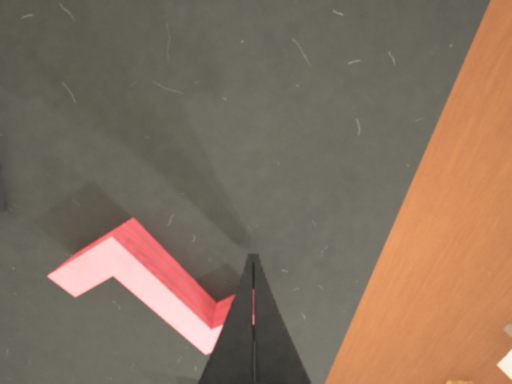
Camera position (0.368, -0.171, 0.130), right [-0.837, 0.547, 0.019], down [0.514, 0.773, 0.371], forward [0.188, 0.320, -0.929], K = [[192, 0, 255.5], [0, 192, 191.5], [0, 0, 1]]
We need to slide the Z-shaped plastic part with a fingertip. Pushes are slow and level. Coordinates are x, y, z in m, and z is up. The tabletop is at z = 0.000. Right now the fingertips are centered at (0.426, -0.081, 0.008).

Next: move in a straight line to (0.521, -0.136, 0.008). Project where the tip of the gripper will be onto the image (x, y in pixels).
(117, 266)

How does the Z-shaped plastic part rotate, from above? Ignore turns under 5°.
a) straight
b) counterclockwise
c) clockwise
b
